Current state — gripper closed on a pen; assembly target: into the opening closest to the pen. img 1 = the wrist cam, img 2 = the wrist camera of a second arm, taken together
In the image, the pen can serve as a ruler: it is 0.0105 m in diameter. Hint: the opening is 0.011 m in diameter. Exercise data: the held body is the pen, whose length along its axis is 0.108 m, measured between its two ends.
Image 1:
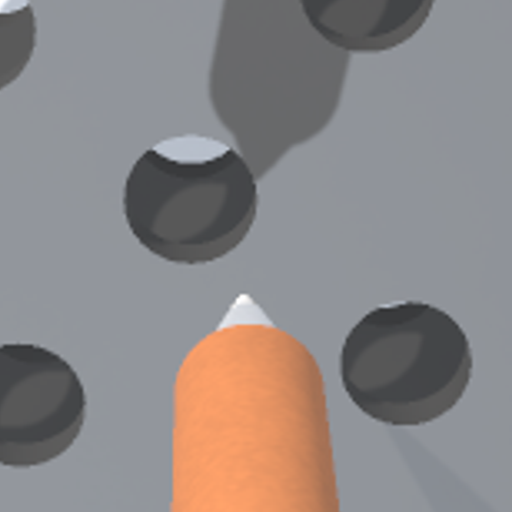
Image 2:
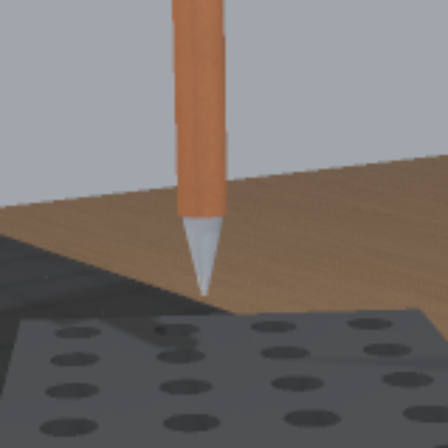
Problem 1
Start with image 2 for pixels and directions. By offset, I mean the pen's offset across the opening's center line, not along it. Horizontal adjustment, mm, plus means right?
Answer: -5.4 mm

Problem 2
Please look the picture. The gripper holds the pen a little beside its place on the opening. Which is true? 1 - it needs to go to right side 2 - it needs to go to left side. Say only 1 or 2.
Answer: 2
